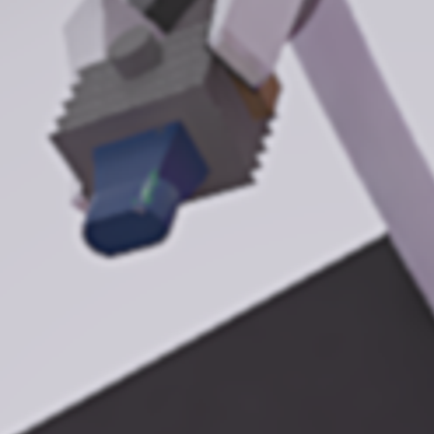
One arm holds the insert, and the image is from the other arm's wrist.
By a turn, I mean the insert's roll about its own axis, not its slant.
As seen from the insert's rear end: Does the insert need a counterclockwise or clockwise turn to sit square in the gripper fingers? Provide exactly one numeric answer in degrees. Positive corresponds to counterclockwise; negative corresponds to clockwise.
-23
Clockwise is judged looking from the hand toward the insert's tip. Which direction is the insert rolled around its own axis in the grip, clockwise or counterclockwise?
Counterclockwise
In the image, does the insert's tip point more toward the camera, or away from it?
Toward
